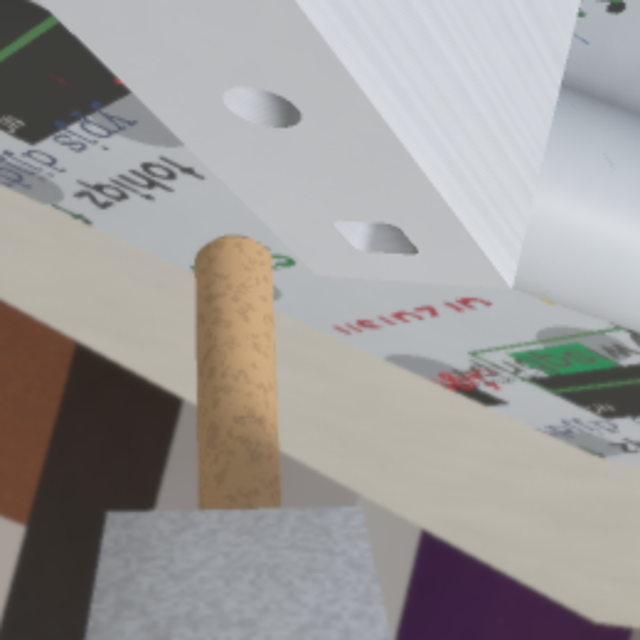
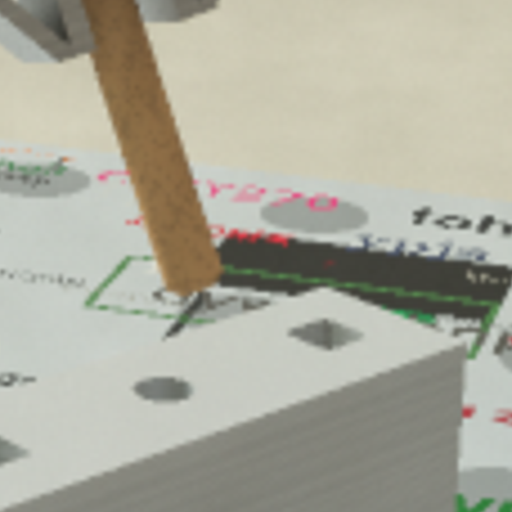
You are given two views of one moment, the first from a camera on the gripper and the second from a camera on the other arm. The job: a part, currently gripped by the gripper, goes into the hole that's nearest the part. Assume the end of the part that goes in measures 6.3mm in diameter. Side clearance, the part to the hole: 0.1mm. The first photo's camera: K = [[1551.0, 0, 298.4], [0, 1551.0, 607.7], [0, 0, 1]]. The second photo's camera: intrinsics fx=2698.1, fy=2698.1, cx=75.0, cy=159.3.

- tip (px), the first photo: (233, 250)
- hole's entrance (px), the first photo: (262, 107)
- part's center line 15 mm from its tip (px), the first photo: (237, 411)
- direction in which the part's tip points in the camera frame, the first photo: [-0.04, -0.92, 0.38]
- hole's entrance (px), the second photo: (164, 389)
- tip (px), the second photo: (197, 288)
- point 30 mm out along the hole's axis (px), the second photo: (172, 116)
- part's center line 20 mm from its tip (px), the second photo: (138, 106)
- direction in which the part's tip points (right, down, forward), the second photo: [0.31, 0.94, 0.12]
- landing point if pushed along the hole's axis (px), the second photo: (193, 385)
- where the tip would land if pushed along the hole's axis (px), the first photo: (265, 126)
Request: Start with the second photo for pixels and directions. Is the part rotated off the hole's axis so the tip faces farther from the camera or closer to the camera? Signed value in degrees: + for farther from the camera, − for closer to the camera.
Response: -10
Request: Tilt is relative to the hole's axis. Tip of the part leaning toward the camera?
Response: Yes
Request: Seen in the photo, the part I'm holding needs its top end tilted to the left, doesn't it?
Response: No
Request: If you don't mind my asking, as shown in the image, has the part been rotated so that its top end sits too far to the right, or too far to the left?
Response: Its top end sits 19° too far to the left.
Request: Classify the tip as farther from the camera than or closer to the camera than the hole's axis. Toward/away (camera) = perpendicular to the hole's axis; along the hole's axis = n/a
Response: farther
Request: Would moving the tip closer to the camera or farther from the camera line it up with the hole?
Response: closer
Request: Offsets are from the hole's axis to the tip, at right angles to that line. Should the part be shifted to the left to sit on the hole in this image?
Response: Yes
